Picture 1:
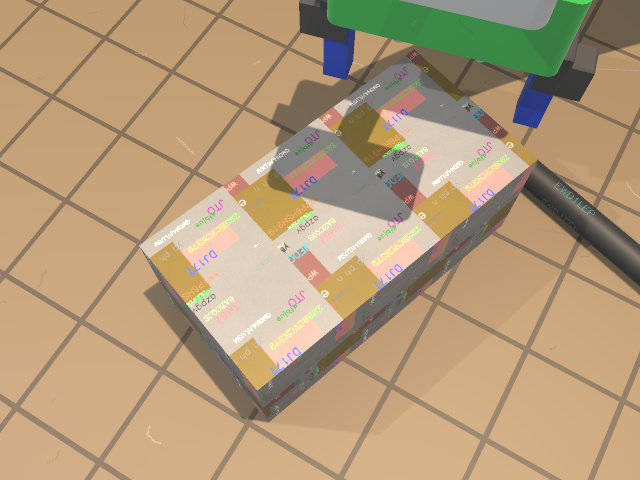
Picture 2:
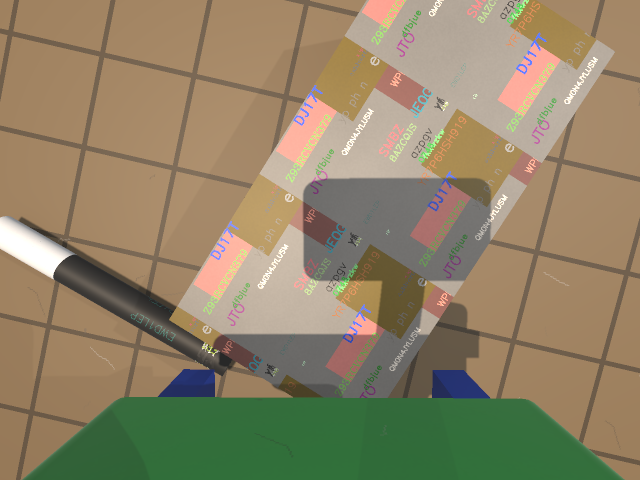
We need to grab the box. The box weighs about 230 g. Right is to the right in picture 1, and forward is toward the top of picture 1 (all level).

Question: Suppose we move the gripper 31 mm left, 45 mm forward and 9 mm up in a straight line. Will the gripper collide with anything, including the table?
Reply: No
